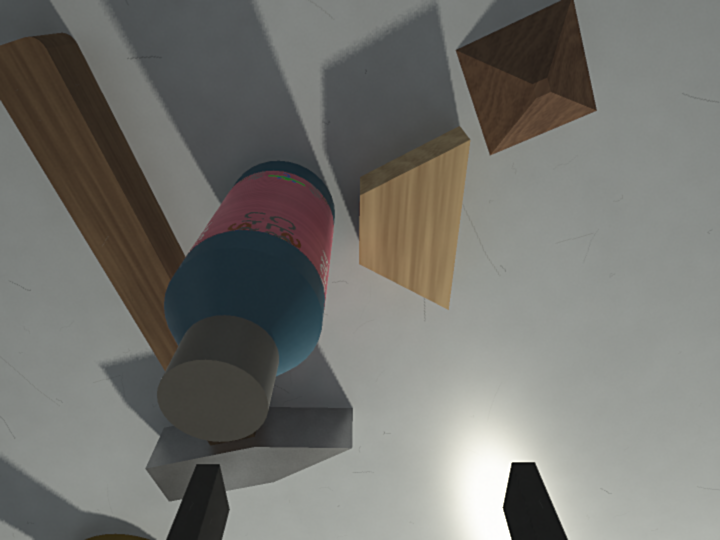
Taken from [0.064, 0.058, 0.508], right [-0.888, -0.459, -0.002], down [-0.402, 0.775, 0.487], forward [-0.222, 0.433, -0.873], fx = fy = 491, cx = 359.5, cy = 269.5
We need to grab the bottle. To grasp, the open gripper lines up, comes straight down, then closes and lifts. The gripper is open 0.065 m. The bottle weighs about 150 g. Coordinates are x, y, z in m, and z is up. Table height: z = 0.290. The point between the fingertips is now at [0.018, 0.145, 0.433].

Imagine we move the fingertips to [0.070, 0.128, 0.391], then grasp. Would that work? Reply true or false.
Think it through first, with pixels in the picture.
Open fingertips: [101, 252] and [344, 249]
Their height above the table: 0.101 m
Way in: clear.
Between the pads: nothing. They close 0.006 m to the side of it.
Answer: false
